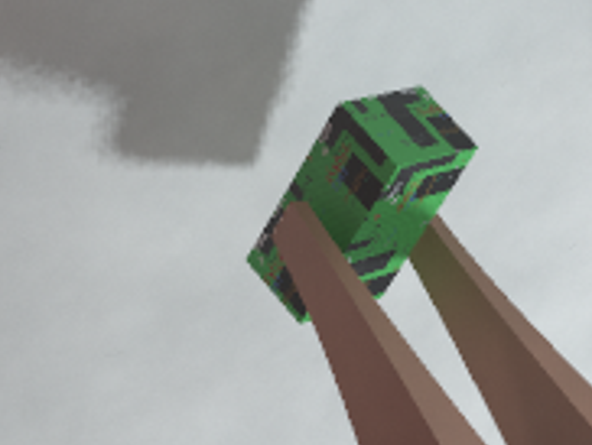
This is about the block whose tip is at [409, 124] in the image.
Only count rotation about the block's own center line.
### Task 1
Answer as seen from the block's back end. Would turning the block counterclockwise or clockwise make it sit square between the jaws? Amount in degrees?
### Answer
Counterclockwise, 13°
